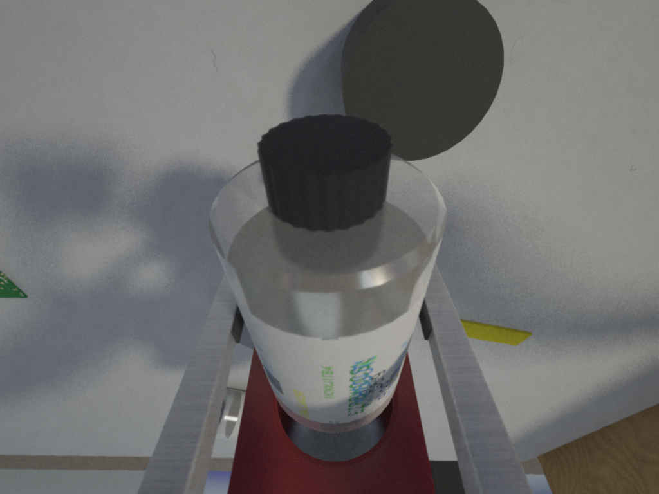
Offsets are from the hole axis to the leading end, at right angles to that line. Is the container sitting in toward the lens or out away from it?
out

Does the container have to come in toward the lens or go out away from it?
in
